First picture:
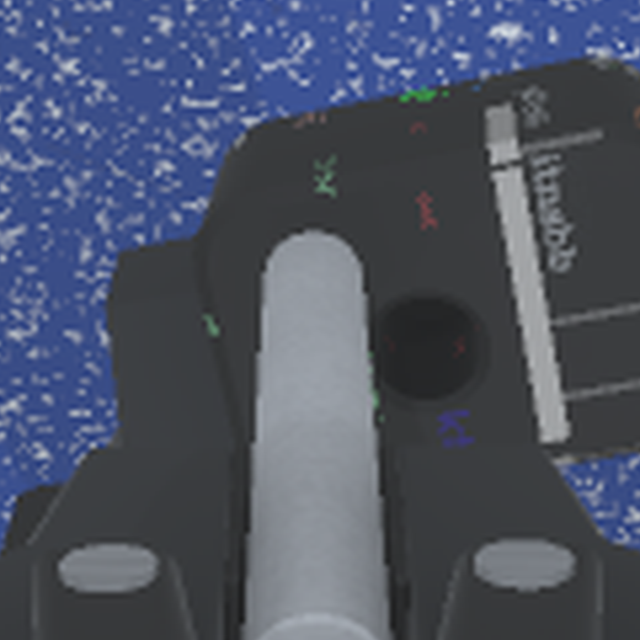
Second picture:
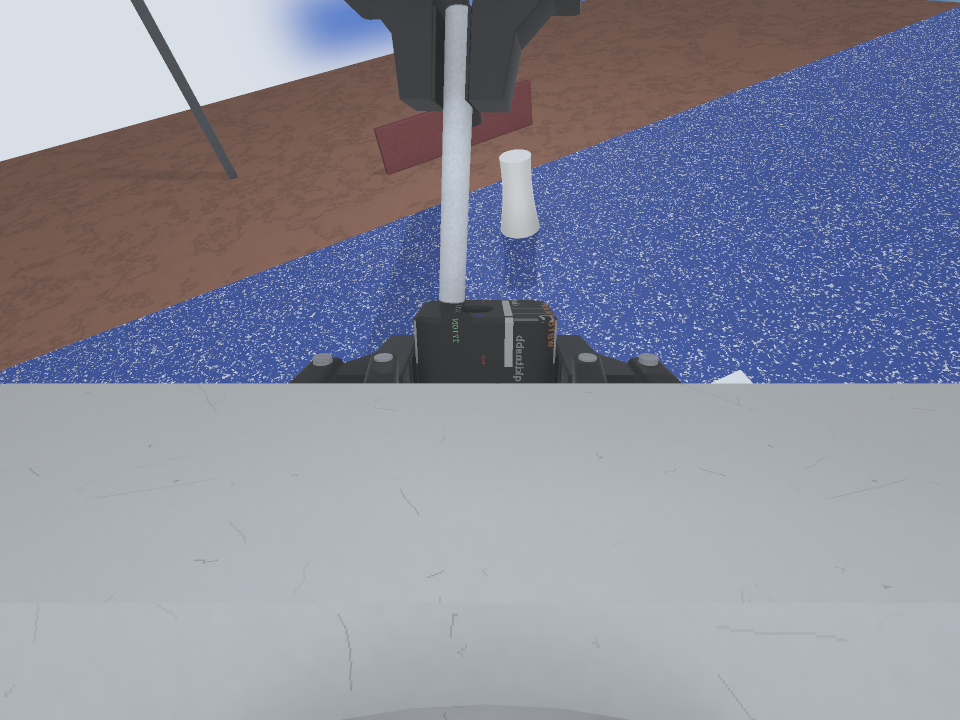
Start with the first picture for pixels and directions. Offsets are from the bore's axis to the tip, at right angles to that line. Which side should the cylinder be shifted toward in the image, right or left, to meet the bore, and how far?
Right, 9.2 mm
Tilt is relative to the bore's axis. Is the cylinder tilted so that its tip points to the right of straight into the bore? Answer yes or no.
no
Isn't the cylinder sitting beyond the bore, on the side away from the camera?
No
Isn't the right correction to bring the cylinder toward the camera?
No
